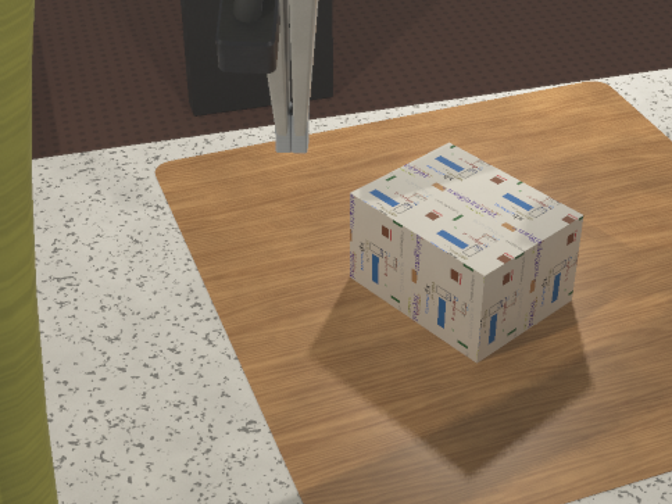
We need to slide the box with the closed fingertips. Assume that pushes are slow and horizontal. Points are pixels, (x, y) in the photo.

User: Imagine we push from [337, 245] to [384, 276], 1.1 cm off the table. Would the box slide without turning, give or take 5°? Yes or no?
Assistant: No
